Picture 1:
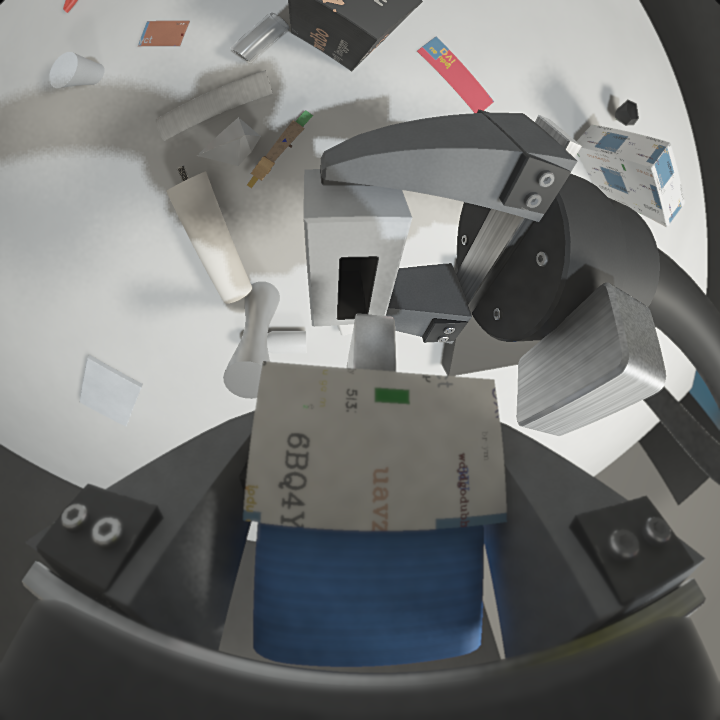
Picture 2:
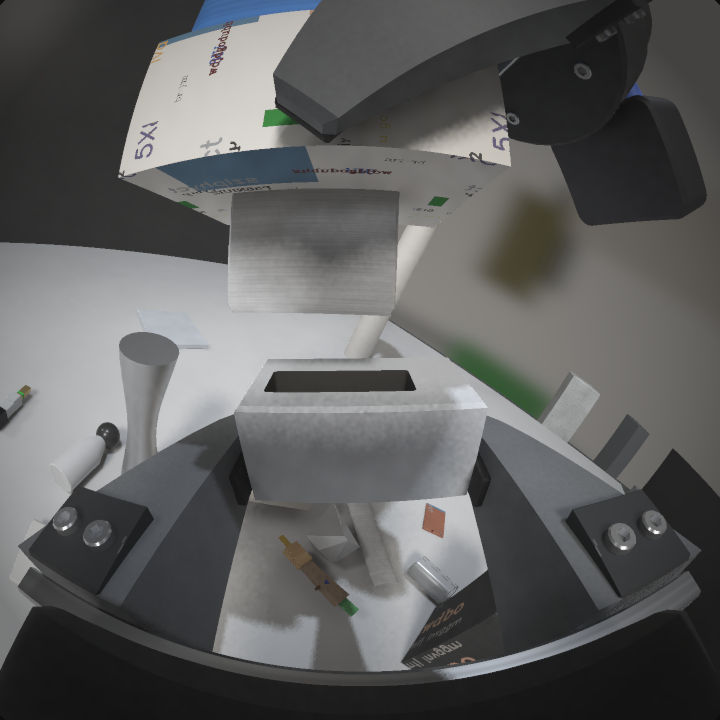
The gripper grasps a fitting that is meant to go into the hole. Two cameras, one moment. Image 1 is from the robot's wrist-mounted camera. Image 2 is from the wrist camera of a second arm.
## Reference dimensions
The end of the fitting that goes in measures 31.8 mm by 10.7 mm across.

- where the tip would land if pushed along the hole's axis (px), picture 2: [315, 385]

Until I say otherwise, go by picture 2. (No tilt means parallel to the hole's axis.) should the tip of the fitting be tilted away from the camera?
yes
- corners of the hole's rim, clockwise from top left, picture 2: [274, 371], [407, 369], [417, 390], [262, 392]
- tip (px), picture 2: [311, 311]
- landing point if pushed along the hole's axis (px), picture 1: [361, 301]
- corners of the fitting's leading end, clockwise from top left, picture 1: [356, 313], [393, 316], [375, 367], [347, 364]

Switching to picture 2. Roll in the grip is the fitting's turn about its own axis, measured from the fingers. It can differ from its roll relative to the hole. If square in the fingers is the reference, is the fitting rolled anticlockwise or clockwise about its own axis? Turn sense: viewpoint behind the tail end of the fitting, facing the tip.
clockwise
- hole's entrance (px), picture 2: [340, 380]
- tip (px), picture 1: [367, 343]
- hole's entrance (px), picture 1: [355, 291]

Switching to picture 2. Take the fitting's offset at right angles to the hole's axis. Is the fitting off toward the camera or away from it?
toward

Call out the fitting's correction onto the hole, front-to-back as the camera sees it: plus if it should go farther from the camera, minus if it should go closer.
+2 mm

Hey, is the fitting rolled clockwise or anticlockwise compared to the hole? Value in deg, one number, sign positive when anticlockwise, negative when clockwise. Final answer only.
-2

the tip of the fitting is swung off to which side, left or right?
left

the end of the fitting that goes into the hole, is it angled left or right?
left
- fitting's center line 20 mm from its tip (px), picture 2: [315, 212]

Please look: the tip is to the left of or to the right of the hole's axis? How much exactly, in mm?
left, 5 mm

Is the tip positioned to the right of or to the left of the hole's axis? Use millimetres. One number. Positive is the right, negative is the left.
-5
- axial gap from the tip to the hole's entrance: 16 mm
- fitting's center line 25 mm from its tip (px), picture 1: [365, 422]
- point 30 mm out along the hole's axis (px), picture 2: [338, 240]
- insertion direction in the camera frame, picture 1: [-0.11, -0.90, 0.42]

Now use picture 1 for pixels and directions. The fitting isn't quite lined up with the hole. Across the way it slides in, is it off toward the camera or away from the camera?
away

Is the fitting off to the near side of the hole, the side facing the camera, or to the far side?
far
